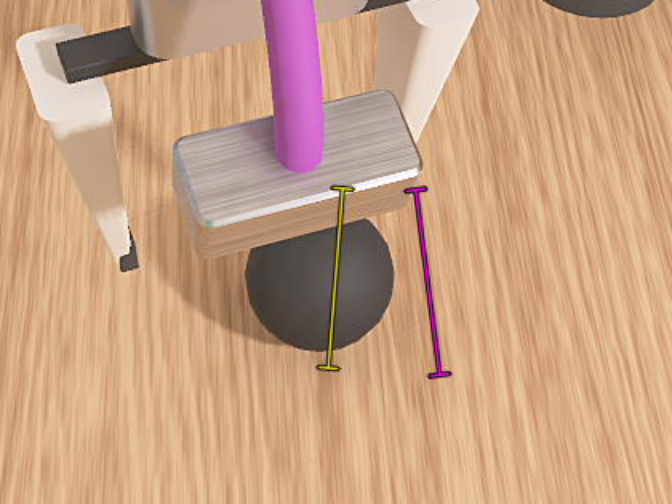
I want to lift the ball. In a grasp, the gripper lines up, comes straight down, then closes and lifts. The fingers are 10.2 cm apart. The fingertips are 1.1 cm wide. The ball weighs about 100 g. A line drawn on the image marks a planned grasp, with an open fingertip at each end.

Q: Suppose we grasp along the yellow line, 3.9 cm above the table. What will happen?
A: It's held firmly, and lifts cleanly.
